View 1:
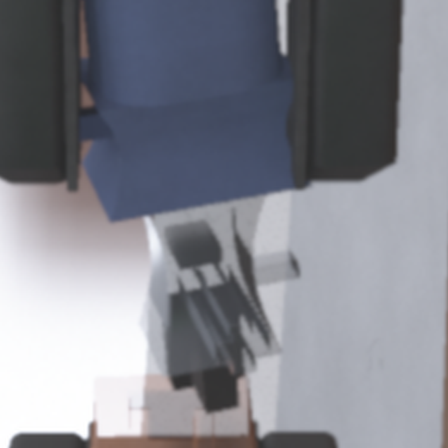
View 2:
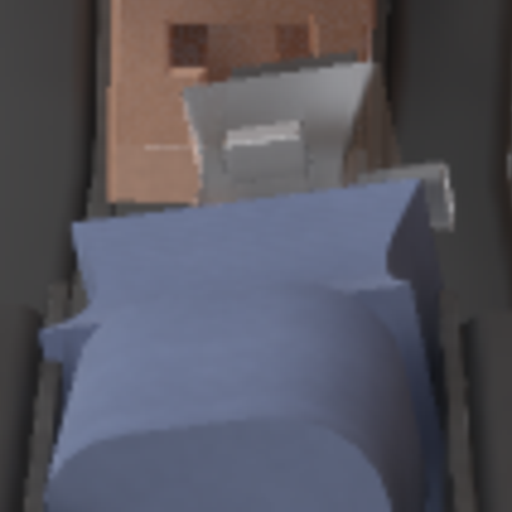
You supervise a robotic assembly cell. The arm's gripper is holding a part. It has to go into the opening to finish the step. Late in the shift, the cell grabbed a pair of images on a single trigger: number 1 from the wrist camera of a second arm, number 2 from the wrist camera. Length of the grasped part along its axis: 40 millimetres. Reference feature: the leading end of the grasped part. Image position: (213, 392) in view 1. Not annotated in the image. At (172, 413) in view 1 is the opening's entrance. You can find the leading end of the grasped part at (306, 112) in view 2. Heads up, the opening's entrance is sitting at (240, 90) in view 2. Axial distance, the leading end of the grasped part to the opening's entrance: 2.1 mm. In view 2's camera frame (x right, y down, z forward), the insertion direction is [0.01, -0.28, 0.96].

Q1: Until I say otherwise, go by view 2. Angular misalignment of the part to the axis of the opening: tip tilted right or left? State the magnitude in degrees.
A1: Right, 5°
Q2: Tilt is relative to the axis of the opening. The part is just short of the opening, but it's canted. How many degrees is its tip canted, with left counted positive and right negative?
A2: -5°
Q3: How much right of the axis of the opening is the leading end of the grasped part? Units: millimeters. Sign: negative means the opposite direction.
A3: 4
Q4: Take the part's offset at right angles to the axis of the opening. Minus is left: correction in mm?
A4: -4 mm
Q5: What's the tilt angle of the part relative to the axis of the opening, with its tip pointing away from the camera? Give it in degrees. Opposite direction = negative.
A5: 0
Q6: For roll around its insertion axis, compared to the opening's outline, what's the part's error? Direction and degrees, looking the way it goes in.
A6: Counterclockwise 12°
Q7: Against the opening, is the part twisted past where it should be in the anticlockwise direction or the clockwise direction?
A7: anticlockwise
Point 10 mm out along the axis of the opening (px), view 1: (172, 309)
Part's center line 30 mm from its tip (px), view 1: (183, 65)
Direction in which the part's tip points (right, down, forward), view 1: [0.09, 0.95, 0.29]
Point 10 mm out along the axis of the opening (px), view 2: (237, 185)
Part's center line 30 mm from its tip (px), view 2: (250, 436)
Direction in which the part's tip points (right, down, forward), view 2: [0.09, -0.28, 0.96]
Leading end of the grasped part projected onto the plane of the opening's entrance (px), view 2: (306, 93)
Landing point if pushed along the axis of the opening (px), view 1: (213, 413)
